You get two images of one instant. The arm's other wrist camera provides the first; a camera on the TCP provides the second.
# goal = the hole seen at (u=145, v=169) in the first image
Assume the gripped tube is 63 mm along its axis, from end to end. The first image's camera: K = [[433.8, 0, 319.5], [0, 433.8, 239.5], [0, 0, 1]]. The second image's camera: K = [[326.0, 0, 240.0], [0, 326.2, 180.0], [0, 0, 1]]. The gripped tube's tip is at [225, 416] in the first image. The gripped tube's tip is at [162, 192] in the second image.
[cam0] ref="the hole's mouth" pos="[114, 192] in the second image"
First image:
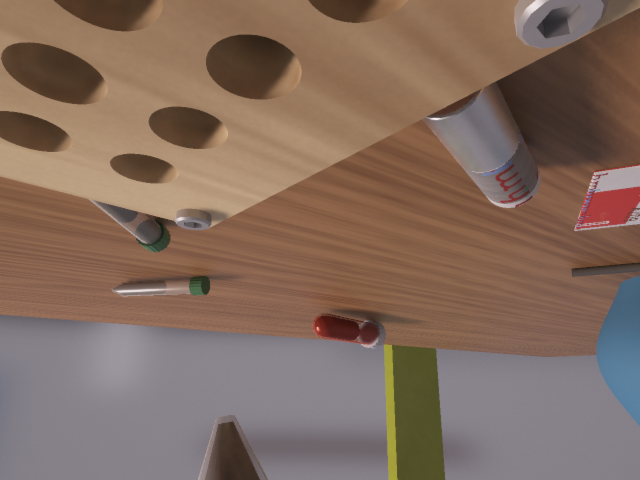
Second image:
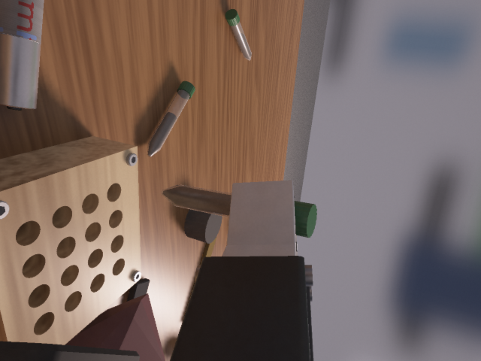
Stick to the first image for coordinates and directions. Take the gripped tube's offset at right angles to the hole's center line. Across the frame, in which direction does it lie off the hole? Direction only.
right
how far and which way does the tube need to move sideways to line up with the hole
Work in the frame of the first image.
14 mm left
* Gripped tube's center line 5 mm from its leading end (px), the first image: [229, 459]
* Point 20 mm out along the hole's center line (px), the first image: [124, 304]
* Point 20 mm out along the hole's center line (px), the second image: [148, 202]
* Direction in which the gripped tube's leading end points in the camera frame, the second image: [-0.87, -0.13, 0.47]
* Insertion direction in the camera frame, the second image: [-0.92, -0.22, 0.33]
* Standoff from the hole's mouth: 34 mm
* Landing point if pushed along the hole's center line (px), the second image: [99, 174]
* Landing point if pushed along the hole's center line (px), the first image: [243, 176]
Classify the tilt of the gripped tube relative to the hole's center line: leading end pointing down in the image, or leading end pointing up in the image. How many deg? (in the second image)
Down, 3°
